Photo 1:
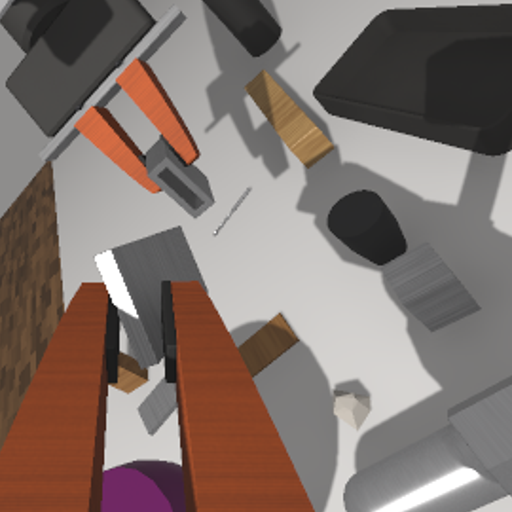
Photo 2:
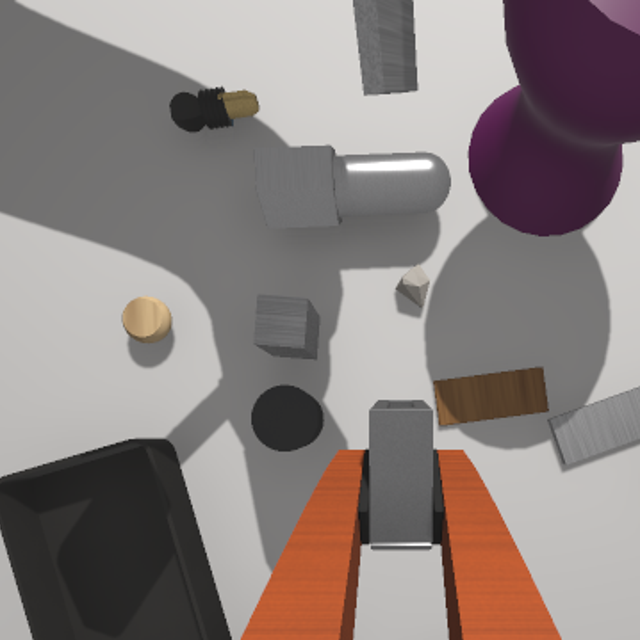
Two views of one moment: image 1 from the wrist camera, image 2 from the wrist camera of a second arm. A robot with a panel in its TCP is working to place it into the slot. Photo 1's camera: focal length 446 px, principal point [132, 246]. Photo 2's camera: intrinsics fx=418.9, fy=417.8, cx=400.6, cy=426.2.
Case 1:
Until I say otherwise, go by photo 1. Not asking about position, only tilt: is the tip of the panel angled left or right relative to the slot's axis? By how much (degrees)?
right, 11.9 degrees
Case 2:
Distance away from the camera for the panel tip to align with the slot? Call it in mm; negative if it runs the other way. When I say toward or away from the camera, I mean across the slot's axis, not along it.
7
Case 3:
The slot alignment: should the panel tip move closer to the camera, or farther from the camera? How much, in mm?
farther, 7 mm
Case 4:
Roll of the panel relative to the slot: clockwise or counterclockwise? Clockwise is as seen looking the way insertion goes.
clockwise
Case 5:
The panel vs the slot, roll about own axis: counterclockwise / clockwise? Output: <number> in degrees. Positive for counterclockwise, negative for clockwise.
-17.8
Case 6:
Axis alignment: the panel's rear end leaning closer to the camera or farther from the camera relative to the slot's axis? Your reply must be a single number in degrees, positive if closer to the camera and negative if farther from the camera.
29.5
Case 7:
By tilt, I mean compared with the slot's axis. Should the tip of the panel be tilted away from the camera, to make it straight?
No
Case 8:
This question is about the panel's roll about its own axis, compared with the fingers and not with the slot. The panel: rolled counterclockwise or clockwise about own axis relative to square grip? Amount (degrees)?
counterclockwise, 23.1 degrees
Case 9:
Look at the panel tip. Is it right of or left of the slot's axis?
left
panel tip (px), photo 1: [189, 260]
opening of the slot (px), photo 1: [181, 189]
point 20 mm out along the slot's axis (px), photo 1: [184, 207]
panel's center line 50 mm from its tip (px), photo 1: [157, 285]
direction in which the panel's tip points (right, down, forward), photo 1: [0.31, -0.12, 0.94]
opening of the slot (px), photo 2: [400, 403]
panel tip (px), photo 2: [393, 93]
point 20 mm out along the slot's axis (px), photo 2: [400, 331]
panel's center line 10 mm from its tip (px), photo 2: [389, 37]
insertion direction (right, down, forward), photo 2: [0.00, 0.99, 0.12]
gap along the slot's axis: 76 mm
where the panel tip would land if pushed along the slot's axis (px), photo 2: [394, 405]
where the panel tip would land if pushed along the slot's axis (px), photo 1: [175, 180]
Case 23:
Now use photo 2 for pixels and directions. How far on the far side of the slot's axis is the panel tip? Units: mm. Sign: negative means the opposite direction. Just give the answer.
-7
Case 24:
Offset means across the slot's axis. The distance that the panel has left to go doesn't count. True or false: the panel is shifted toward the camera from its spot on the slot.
True
